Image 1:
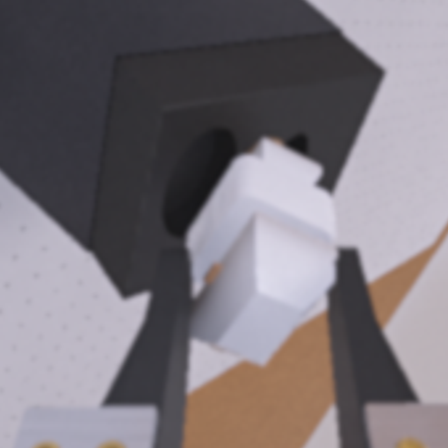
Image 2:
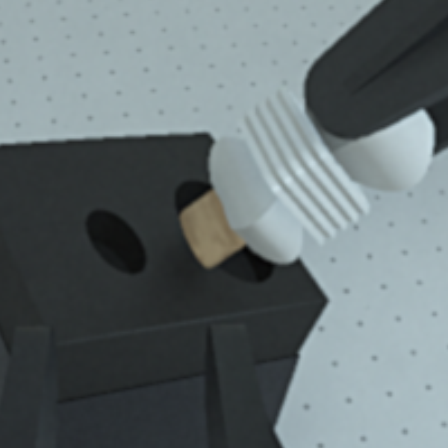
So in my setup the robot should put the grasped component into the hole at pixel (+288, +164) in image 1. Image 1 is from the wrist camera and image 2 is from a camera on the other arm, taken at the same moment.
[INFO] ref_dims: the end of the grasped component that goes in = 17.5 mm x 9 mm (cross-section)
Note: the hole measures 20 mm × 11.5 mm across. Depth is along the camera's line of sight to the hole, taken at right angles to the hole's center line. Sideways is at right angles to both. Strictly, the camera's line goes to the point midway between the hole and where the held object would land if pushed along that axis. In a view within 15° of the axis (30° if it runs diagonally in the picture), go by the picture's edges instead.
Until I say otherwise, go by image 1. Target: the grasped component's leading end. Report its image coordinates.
[258, 166]
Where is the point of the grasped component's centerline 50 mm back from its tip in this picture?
[259, 310]
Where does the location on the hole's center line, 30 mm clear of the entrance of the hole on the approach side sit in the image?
[362, 242]
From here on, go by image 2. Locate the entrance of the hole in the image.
[115, 240]
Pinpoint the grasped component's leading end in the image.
[194, 240]
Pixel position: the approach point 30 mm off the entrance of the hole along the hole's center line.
[155, 127]
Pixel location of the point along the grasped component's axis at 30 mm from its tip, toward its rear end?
[310, 158]
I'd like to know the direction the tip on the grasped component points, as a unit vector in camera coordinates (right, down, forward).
[-0.77, 0.53, 0.34]
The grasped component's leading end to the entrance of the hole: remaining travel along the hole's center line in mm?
4 mm
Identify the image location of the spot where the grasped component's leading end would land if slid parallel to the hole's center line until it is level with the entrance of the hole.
[188, 254]
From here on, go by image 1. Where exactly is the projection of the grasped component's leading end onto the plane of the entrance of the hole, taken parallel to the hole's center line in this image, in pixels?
[248, 155]
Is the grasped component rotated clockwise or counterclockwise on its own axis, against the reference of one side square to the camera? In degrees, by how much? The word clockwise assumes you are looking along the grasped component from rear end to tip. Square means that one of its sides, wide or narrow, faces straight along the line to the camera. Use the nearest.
clockwise, 30.3 degrees
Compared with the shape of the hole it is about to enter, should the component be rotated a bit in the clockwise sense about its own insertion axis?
No
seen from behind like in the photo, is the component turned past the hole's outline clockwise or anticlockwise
clockwise
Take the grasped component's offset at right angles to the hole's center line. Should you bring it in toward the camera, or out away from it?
Out away from it
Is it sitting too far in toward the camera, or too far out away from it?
Too far in toward the camera
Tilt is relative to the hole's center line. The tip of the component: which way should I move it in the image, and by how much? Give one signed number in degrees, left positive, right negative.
20.1°
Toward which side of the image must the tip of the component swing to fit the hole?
Left
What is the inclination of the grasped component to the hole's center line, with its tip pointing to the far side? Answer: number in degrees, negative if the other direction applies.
+32.2
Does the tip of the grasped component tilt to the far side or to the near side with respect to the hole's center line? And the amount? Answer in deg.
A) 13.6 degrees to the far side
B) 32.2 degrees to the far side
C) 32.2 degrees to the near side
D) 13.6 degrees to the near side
B
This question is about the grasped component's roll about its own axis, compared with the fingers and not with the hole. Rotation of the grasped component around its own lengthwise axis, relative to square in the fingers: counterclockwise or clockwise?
clockwise
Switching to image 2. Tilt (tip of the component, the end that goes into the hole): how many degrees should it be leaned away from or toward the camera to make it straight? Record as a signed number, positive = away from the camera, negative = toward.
21.2°
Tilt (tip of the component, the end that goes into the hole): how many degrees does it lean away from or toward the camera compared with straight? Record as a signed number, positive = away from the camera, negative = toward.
-21.2°
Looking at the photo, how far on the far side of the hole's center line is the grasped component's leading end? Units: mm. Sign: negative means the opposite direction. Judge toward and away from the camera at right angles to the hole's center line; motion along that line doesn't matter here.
+5
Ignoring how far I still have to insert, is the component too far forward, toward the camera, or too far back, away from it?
It's too far back.
